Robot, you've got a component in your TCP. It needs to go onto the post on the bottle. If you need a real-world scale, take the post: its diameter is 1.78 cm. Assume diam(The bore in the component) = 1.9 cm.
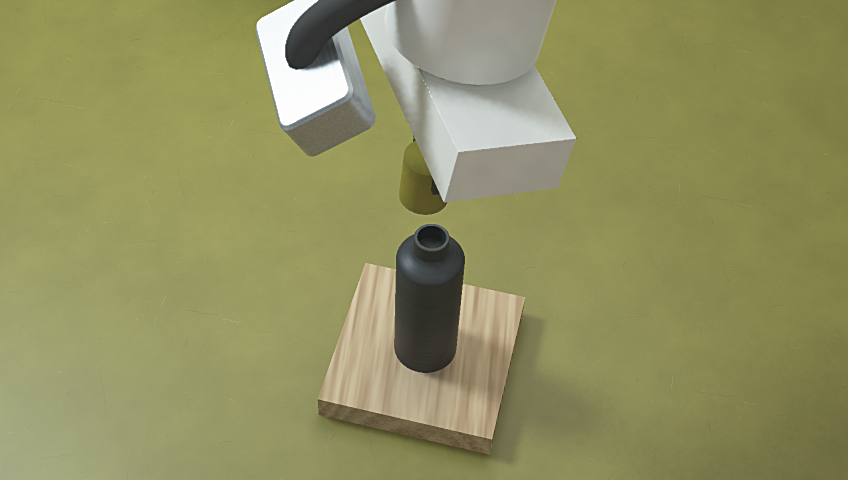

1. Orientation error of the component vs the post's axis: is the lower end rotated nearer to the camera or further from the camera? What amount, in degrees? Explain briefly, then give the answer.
Lower end at (423, 196)
10 mm back along its center line: (425, 182)
If it were straight, that would be at (424, 182)
The difference has a component of 0.5 px further from the camera
At about 1.62 px/mm, that's 0.5 / 1.62 = 0.3 mm
Its tail end leans asin(0.3 / 10) = 2° that way, so its lower end points nearer to the camera
So: Nearer, 2°
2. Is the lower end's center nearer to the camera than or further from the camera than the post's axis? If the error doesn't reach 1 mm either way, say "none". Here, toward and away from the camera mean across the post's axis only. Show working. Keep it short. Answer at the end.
Lower end at (423, 196), post at (431, 237)
Gap along the axis ≈ 37.2 mm
Pushed straight on, it lands at (421, 246)
Its miss has a component of 9.7 px nearer to the camera
Scale that way ≈ 1.58 px/mm
Offset = 9.7 / 1.58 = 6.1 mm
So: Nearer
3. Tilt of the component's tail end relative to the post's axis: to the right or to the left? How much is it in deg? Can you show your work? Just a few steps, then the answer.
Lower end at (423, 196)
10 mm back along its center line: (425, 182)
If it were straight, that would be at (424, 182)
The difference has a component of 1.5 px to the right
At about 2.17 px/mm, that's 1.5 / 2.17 = 0.7 mm
Its tail end leans asin(0.7 / 10) = 4° that way, so its lower end points to the left
So: Right, 4°
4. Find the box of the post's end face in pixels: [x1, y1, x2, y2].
[414, 223, 449, 251]
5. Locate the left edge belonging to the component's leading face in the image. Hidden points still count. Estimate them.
(398, 194)
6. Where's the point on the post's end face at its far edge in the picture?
(432, 223)
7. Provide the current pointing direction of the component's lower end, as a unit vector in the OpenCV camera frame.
[-0.11, 0.64, 0.76]
